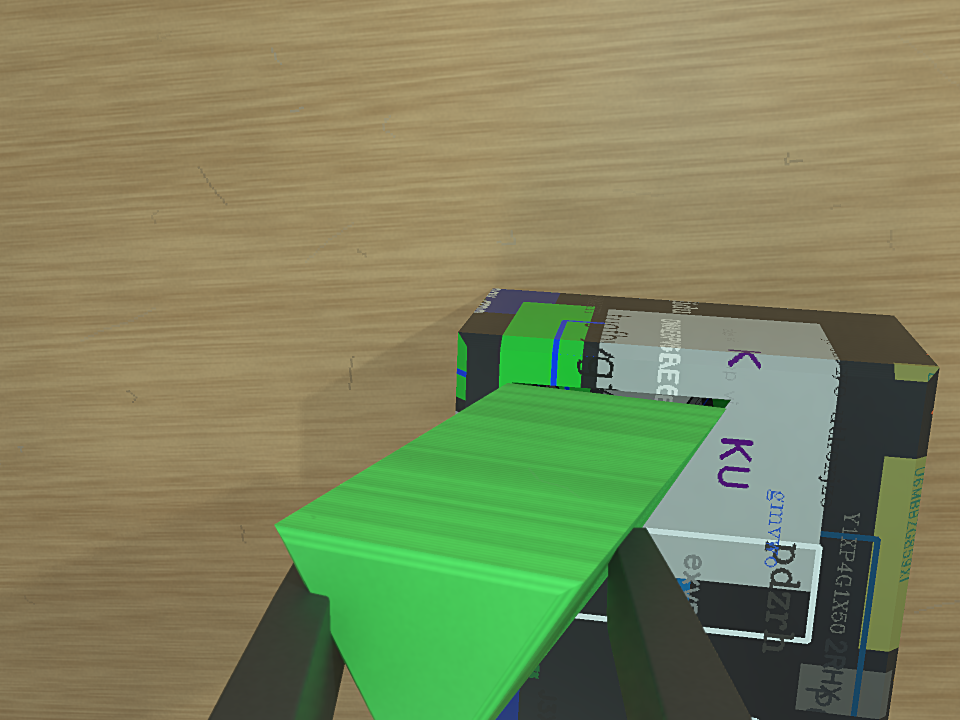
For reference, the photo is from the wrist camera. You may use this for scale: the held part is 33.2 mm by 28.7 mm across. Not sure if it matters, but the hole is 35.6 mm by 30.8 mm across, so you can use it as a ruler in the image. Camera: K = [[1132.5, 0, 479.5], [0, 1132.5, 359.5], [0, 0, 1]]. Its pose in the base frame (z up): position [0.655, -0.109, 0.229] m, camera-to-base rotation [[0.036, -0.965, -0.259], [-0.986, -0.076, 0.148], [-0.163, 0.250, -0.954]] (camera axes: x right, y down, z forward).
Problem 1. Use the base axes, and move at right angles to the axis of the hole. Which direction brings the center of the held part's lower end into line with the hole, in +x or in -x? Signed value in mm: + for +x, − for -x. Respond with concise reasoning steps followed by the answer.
Move right ≈ 0.3 mm, along [-0.07, -1.00, 0.00]
Move away from the camera ≈ 5.6 mm, along [-1.00, 0.07, 0.00]
x: 0.3 × -0.07 + 5.6 × -1.0 = -5.6 mm
So: -5.6
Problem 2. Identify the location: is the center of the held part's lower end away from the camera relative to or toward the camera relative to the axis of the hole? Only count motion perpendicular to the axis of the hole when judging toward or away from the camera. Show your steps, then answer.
Tip at (613, 455), hole at (615, 450)
Gap along the axis ≈ 18.4 mm
Pushed straight in, it lands at (618, 418)
Its miss has a component of 32.0 px toward the camera
Scale that way ≈ 5.76 px/mm
Offset = 32.0 / 5.76 = 5.6 mm
So: toward
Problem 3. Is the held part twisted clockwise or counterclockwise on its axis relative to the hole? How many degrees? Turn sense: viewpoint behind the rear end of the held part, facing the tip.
counterclockwise, 2°
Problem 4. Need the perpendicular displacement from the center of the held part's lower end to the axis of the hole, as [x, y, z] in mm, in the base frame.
[-5.6, 0.1, 0.0]
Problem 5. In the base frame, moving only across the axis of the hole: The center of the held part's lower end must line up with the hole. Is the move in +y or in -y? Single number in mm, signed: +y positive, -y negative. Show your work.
Move right ≈ 0.3 mm, along [-0.07, -1.00, 0.00]
Move away from the camera ≈ 5.6 mm, along [-1.00, 0.07, 0.00]
y: 0.3 × -1.0 + 5.6 × 0.07 = 0.1 mm
So: 0.1
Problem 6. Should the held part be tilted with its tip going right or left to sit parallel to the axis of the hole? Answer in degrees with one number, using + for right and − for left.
-14
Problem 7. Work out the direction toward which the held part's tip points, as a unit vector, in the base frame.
[-0.01, -0.25, -0.97]
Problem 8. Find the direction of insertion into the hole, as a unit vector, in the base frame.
[0.00, 0.00, -1.00]
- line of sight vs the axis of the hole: 19°
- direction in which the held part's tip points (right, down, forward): [0.40, -0.21, 0.89]
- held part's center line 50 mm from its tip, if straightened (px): (589, 610)
